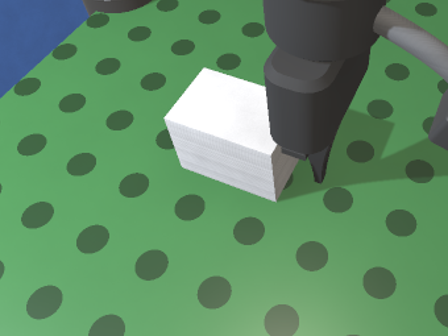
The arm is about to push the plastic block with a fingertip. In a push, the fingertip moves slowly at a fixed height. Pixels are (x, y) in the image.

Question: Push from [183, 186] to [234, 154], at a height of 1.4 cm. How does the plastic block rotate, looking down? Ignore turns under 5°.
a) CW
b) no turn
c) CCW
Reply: b
